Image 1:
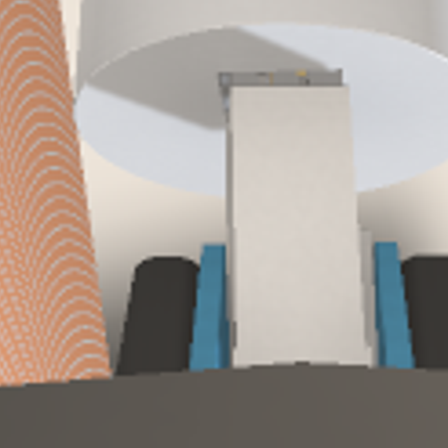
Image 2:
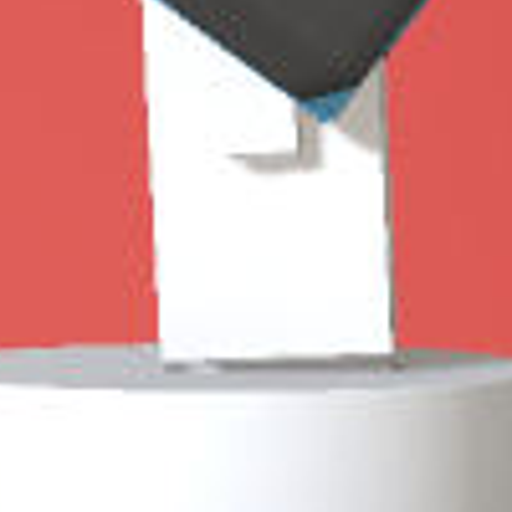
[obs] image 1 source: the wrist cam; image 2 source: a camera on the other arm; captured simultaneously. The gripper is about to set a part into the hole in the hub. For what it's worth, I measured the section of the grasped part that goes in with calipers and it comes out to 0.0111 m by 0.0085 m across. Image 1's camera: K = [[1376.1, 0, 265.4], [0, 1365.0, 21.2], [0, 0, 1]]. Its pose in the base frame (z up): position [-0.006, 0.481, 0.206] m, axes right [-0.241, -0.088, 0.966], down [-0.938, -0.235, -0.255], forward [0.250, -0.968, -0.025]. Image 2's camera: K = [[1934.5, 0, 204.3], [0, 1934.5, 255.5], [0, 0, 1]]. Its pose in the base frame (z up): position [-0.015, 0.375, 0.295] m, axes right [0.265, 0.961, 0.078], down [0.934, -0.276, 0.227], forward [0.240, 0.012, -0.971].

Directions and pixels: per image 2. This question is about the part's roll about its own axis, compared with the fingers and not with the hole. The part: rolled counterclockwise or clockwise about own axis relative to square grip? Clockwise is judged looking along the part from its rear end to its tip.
clockwise
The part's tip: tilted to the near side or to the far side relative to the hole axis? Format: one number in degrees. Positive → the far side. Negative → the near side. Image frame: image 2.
1.5
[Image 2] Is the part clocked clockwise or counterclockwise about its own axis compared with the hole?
clockwise
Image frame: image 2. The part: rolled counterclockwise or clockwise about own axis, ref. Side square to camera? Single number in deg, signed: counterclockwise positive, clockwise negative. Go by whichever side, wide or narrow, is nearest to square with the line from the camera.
-5.8
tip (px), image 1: [284, 112]
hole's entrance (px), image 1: [283, 106]
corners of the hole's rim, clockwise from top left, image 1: [216, 73], [342, 69], [344, 136], [230, 139]
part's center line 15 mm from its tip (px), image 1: [291, 306]
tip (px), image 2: [284, 354]
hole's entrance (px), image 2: [283, 364]
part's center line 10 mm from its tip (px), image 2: [274, 153]
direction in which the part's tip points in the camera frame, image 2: [0.05, 1.00, 0.04]
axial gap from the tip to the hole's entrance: 0.5 mm
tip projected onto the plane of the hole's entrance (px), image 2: [284, 364]
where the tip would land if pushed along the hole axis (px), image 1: [284, 106]
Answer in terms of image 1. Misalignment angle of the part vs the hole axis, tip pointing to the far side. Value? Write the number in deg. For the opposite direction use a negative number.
-2.9
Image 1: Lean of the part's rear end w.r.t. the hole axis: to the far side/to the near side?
far side
